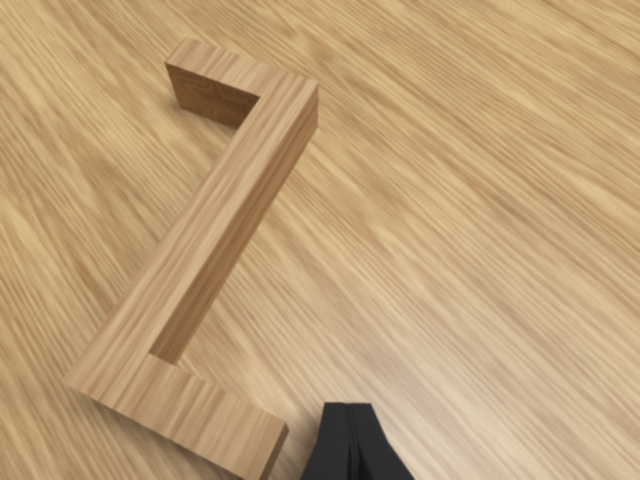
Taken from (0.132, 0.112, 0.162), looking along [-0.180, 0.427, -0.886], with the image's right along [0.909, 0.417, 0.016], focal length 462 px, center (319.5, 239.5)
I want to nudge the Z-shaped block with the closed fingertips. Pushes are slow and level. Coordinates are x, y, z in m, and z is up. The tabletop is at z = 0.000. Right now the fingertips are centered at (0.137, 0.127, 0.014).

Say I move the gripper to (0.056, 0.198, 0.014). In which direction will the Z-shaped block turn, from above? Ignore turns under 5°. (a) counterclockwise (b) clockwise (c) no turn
a

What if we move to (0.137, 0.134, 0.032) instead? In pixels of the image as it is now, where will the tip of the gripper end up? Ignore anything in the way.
(362, 405)

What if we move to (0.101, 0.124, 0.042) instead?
(220, 375)
